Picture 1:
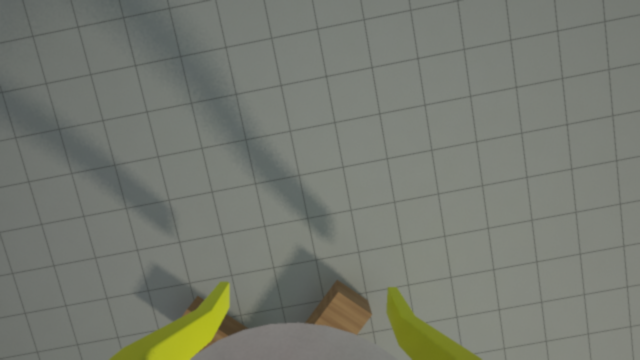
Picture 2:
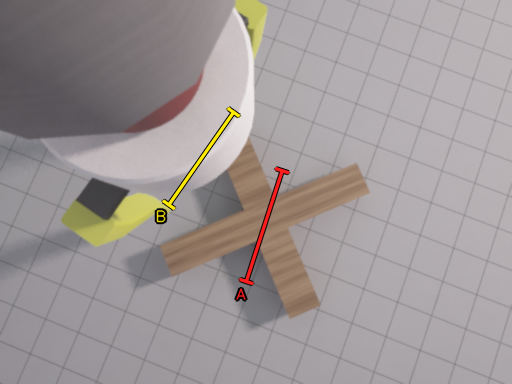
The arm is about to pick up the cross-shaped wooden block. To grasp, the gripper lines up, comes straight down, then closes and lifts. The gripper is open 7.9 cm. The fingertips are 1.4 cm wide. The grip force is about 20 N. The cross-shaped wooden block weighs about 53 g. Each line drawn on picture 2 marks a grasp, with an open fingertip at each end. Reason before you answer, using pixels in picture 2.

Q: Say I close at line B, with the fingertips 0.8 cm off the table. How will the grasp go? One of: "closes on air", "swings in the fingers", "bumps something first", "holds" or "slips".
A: Open fingertips: [168, 204] and [233, 112]
Way in: clear.
The fingers overlap it by 0.8 cm from their tips.
They meet a corner or a slope.
That's too steep for friction to hold.
Answer: slips
